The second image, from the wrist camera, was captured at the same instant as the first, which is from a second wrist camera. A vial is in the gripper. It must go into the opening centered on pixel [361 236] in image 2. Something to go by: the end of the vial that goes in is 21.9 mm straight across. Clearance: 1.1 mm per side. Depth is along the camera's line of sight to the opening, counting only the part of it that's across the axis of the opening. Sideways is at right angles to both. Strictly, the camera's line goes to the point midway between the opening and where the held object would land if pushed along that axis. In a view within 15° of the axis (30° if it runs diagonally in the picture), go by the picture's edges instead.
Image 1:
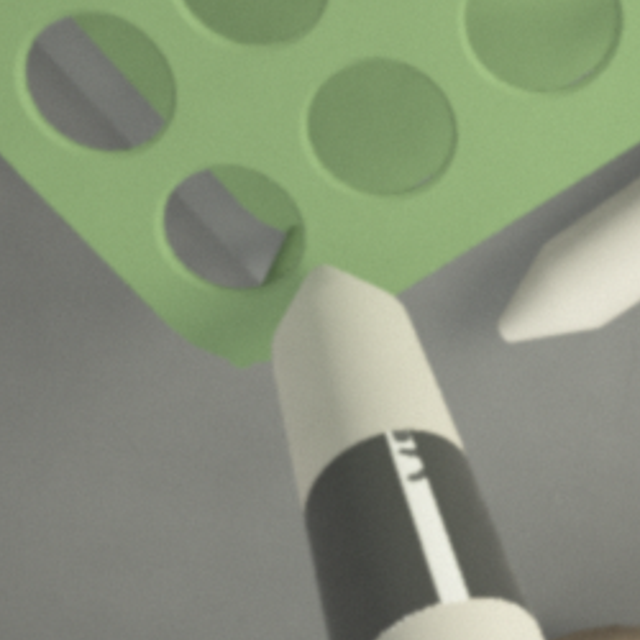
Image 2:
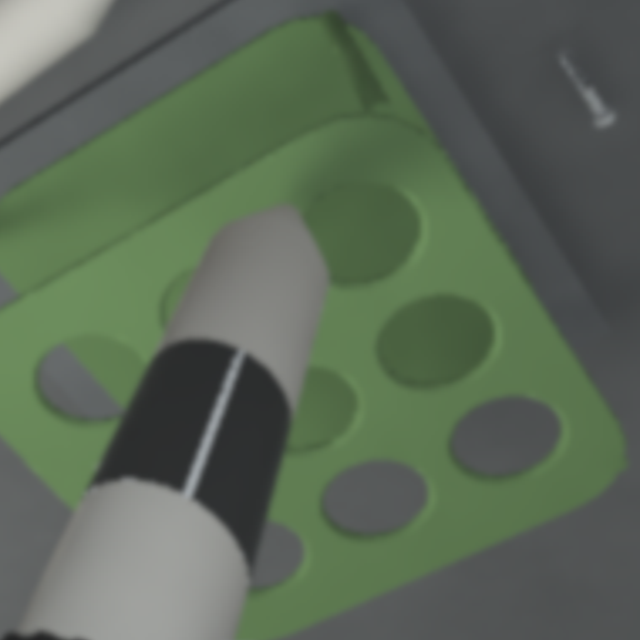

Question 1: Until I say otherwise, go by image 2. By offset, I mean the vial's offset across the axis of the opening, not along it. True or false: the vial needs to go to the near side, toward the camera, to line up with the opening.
False
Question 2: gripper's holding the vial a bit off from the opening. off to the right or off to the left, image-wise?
to the left
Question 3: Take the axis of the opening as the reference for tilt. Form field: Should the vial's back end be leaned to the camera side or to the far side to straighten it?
The back end should be leaned 10° to the far side.
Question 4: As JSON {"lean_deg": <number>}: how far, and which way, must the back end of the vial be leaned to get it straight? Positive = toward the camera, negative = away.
{"lean_deg": -10}
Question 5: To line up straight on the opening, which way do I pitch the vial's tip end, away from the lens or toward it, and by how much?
Toward the lens, 10°
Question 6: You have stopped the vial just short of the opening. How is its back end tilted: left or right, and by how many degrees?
Left, 18°
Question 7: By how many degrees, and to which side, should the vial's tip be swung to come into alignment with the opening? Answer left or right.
18 degrees, left
